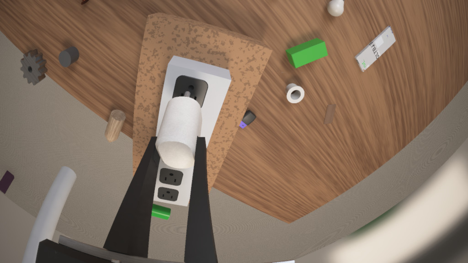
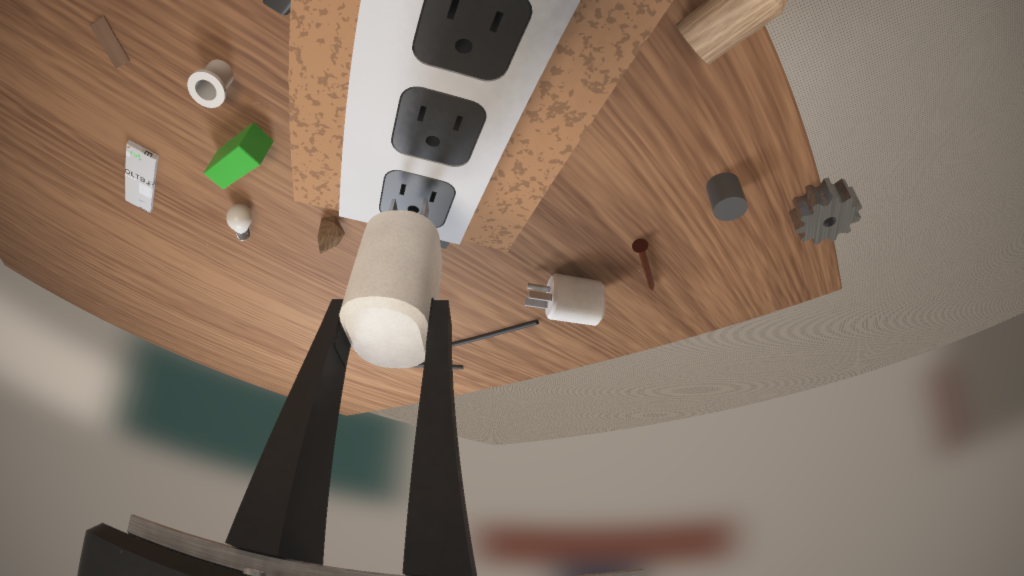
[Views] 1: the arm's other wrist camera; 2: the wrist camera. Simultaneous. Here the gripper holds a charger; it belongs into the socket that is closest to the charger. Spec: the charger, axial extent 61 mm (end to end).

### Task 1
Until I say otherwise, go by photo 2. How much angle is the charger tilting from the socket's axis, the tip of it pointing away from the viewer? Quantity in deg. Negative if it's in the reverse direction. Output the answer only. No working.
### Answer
+12
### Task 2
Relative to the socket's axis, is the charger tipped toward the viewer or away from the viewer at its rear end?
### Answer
toward
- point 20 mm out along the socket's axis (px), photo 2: (406, 239)
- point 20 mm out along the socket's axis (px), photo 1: (187, 103)
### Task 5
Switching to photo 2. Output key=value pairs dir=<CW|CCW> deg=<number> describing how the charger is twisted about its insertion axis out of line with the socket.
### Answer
dir=CCW deg=19
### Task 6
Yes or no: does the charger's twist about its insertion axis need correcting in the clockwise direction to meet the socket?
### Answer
Yes
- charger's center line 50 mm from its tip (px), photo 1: (179, 143)
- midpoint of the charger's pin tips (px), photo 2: (412, 214)
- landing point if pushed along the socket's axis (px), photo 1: (189, 94)
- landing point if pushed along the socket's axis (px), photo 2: (415, 199)
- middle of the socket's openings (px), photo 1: (189, 93)
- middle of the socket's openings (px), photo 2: (415, 201)
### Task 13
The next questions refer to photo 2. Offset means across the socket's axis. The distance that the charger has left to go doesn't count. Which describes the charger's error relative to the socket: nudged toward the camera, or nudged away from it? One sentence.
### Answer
It's nudged toward the camera.
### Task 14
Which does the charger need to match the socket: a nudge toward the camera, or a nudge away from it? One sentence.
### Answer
It needs a nudge away from the camera.
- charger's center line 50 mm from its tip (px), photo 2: (391, 312)
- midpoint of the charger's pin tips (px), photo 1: (188, 98)
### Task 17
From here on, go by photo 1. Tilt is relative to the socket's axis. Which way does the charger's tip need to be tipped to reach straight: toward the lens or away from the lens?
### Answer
Away from the lens, by 12°.
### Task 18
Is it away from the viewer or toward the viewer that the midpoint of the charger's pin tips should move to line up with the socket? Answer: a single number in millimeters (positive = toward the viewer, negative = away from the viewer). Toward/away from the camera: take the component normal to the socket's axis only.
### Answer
+1.0
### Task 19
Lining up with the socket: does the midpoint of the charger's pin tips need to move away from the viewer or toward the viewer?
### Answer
toward
